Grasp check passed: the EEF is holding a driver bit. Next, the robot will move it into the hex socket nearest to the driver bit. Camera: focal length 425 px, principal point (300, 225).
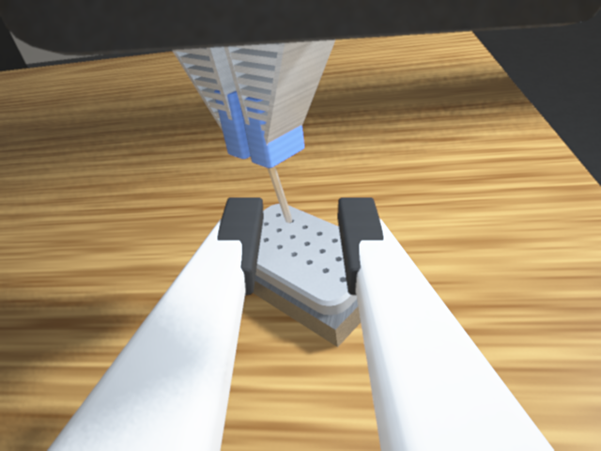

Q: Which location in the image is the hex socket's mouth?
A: (294, 254)
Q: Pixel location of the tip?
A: (289, 221)
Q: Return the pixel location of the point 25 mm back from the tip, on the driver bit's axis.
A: (273, 175)
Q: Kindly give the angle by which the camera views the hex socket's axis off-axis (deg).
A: 50°
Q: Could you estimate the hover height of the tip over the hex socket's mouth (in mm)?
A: 18.9 mm
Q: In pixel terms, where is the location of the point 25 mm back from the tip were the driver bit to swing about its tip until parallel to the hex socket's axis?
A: (279, 171)
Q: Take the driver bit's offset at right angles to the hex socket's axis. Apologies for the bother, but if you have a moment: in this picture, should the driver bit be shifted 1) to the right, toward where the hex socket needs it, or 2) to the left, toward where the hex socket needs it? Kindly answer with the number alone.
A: 2
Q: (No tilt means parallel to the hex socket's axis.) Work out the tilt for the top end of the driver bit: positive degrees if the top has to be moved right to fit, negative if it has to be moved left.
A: +6°
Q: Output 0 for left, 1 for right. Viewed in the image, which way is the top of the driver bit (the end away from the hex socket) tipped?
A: 0
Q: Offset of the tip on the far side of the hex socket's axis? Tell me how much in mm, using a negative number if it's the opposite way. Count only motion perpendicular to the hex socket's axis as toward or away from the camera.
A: 0.6
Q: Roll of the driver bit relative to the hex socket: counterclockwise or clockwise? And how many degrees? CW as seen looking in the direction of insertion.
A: Unclear from this view: somewhere between 40° clockwise and 11° counterclockwise. I'd look again from closer, or from another side.
